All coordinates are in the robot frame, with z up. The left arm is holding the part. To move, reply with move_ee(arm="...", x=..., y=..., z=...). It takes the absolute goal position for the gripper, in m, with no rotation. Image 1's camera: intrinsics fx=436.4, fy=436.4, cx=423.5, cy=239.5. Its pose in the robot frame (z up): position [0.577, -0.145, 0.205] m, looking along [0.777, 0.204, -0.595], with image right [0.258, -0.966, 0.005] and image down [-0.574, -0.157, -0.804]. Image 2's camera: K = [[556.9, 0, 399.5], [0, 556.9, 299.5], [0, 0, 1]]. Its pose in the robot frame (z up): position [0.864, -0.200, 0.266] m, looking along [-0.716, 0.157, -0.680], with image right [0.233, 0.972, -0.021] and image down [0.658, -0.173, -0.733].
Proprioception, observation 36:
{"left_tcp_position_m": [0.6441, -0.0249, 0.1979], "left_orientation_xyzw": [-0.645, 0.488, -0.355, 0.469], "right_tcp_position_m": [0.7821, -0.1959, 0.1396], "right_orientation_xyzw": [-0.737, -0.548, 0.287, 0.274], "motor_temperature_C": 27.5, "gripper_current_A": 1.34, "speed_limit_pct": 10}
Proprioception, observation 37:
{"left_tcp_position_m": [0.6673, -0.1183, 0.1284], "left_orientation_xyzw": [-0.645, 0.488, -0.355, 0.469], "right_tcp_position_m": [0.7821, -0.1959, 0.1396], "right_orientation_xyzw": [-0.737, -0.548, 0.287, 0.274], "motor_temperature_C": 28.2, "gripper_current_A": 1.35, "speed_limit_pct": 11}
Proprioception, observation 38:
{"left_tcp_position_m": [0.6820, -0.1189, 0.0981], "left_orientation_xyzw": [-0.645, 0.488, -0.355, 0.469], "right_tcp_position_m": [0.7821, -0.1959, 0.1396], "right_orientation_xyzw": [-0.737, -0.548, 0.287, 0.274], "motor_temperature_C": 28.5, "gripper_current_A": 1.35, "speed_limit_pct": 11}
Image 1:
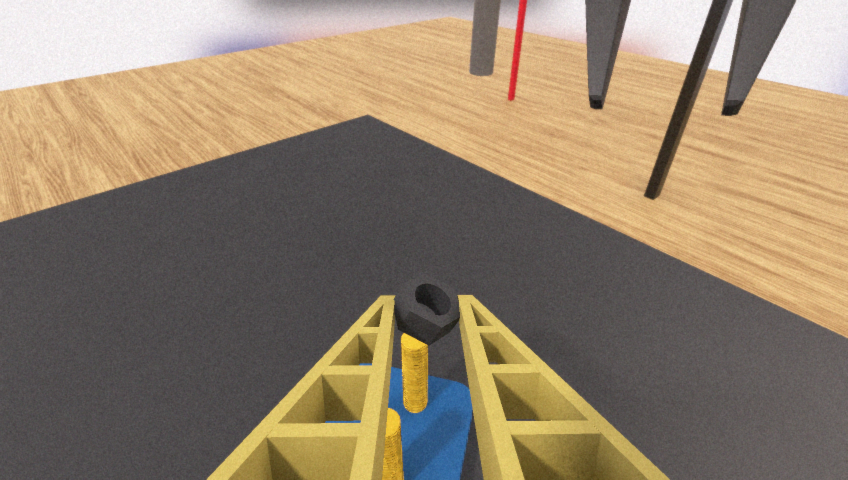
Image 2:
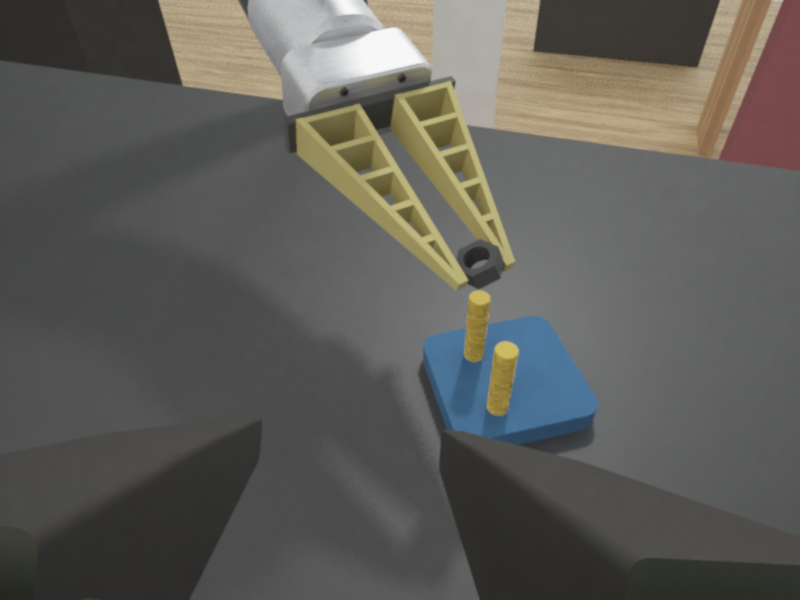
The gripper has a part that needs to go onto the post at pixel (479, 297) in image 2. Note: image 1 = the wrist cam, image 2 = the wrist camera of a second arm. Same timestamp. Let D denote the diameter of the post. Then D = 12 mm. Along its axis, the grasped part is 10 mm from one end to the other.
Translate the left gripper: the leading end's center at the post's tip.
move_ee(arm="left", x=0.6629, y=-0.1106, z=0.0624)
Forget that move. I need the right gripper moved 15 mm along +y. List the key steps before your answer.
Now at [0.7821, -0.1959, 0.1396]
Move by [0.0000, 0.0150, 0.0000]
x: 0.7821 + 0.0000 = 0.7821
y: -0.1959 + 0.0150 = -0.1809
z: 0.1396 + 0.0000 = 0.1396
So: move_ee(arm="right", x=0.7821, y=-0.1809, z=0.1396)
